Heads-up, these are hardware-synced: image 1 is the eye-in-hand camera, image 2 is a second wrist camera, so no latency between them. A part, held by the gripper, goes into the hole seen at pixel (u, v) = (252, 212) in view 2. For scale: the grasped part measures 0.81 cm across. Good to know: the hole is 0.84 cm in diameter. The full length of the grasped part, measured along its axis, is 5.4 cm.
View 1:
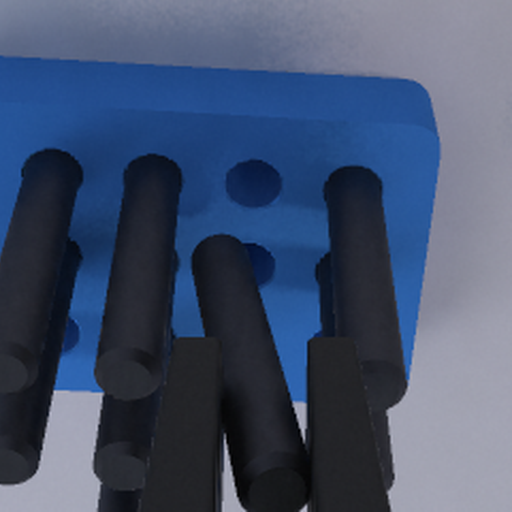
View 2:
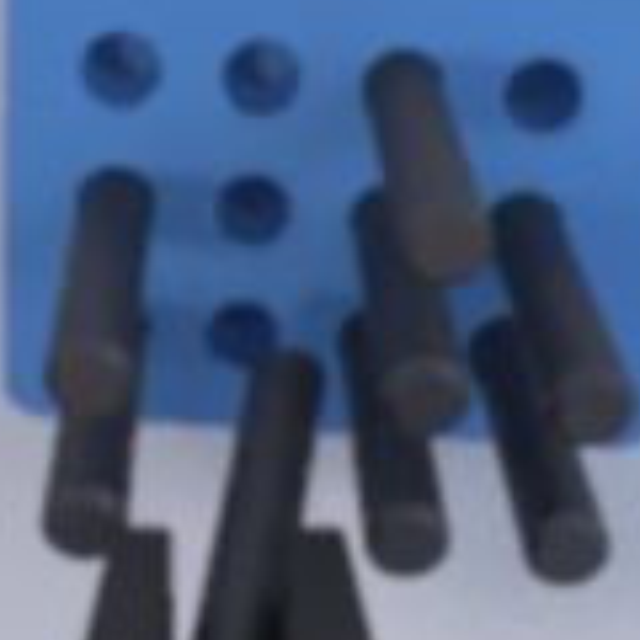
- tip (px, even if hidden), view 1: (218, 257)
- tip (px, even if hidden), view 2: (289, 370)
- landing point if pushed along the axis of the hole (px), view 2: (285, 314)
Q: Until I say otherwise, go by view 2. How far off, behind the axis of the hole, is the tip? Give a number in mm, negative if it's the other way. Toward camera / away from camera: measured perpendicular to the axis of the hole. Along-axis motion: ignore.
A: 12.3
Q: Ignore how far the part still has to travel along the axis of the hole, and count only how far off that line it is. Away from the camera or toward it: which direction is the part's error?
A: Away from the camera.
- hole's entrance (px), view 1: (247, 267)
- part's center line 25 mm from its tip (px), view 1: (241, 348)
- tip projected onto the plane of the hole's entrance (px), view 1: (221, 200)
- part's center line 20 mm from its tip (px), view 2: (265, 495)
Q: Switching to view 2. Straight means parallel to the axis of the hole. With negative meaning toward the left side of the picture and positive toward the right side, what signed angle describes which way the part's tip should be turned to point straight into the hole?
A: -9°
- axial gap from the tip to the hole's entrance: 14.0 mm
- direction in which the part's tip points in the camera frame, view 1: [-0.14, -0.26, 0.95]
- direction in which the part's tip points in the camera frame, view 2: [0.14, -0.60, 0.79]
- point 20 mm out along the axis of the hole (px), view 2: (254, 287)
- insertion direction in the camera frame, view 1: [0.00, -0.44, 0.90]
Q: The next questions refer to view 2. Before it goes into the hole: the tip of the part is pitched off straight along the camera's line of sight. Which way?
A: Toward the lens
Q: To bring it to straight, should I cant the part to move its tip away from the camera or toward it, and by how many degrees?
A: Tip away from the camera, 10°
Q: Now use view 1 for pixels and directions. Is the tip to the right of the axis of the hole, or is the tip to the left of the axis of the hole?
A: left
